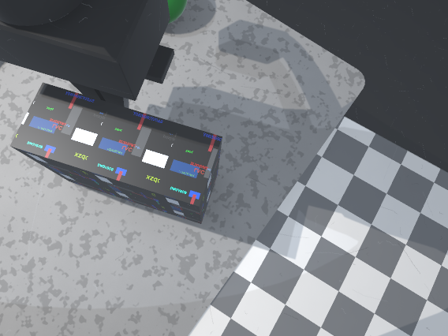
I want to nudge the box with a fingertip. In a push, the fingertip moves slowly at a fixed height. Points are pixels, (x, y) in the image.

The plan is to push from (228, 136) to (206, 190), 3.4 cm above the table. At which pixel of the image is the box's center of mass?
(132, 162)

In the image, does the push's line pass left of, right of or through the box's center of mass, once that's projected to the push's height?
Right of it

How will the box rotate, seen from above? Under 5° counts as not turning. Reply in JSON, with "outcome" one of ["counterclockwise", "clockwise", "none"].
{"outcome": "clockwise"}
